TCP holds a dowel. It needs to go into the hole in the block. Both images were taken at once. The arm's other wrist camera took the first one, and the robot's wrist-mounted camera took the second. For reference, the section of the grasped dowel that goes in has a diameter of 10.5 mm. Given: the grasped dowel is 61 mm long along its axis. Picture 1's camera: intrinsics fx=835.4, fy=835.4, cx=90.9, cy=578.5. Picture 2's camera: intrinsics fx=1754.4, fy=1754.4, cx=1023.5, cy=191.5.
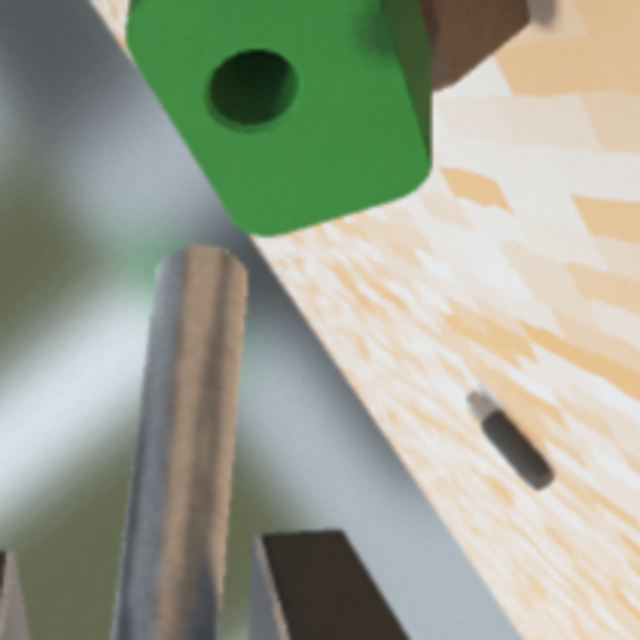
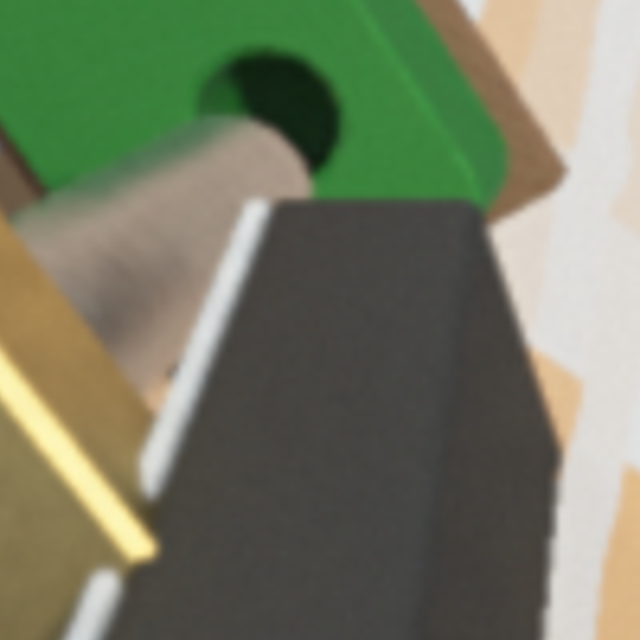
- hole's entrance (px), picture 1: (253, 93)
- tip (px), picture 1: (201, 269)
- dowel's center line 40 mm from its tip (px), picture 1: (167, 603)
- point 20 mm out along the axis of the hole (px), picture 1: (243, 225)
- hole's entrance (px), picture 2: (265, 123)
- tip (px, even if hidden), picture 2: (229, 193)
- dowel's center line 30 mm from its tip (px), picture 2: (59, 319)
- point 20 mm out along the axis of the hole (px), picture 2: (188, 172)
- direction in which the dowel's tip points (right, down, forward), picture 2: [-0.17, -0.20, 0.97]
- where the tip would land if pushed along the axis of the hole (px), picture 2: (323, 124)
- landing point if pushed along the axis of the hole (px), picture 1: (218, 90)
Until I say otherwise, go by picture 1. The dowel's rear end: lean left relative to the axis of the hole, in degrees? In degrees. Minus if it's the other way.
0
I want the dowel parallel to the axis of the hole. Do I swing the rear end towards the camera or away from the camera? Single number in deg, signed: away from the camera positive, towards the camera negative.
0
